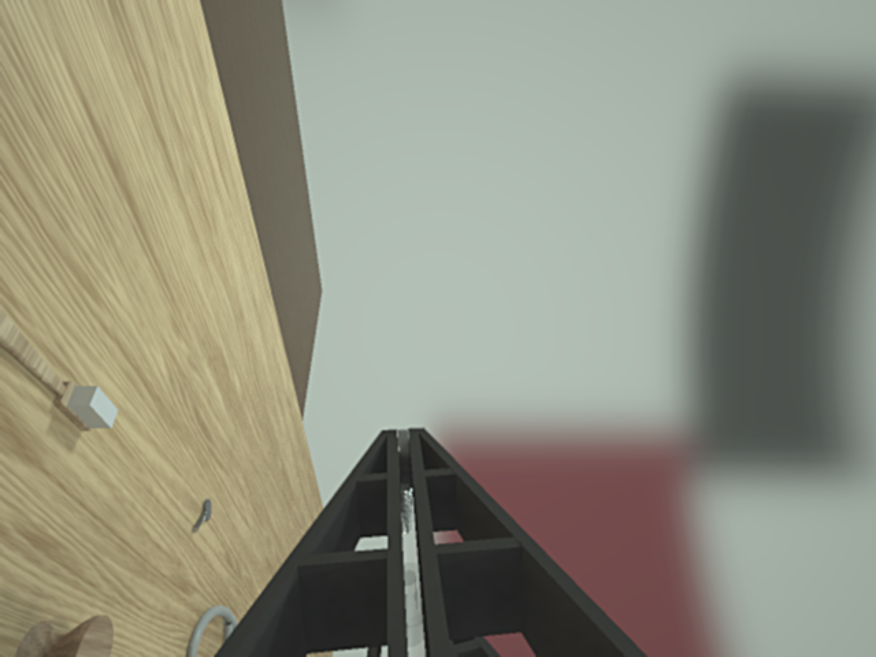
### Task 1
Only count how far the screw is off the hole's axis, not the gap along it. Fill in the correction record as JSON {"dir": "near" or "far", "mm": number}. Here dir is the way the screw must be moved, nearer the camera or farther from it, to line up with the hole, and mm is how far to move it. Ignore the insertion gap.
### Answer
{"dir": "near", "mm": 5}
